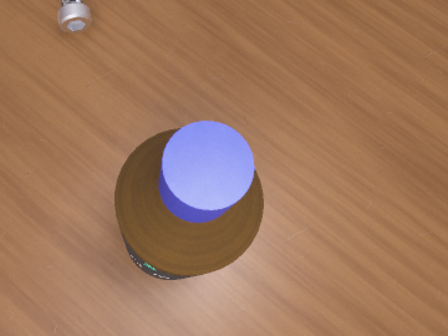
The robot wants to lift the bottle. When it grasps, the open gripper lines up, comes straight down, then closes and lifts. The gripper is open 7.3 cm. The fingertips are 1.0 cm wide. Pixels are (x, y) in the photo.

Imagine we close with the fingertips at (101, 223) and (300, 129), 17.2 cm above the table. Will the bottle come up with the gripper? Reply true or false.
true
